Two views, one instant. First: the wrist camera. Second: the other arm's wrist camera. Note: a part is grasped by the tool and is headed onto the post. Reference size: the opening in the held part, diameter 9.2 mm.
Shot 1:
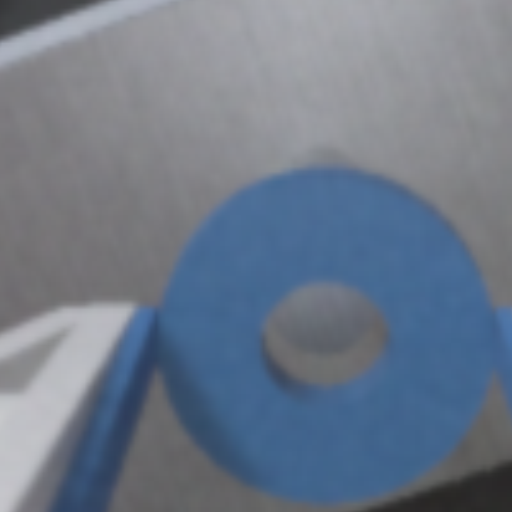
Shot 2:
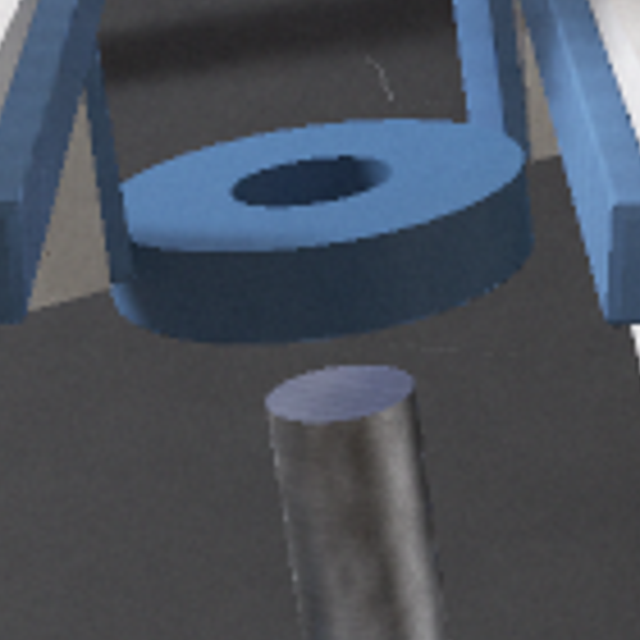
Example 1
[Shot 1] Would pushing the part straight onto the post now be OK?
Yes. It's lined up and straight, so guide it straight on.
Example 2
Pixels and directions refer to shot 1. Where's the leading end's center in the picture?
[325, 326]
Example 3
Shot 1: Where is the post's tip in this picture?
[323, 302]
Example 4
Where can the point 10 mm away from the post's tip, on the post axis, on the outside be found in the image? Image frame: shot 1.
[323, 337]
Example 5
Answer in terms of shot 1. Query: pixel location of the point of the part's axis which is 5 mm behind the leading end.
[325, 345]
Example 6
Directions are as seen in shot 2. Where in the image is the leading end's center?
[324, 269]
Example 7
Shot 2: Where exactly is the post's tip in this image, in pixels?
[340, 392]
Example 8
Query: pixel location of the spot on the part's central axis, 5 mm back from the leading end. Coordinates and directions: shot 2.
[311, 185]
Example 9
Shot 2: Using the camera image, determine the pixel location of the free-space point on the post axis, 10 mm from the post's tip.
[316, 227]
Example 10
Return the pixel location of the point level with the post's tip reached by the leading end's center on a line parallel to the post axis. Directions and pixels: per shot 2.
[341, 391]
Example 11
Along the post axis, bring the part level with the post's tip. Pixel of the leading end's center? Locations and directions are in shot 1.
[325, 300]
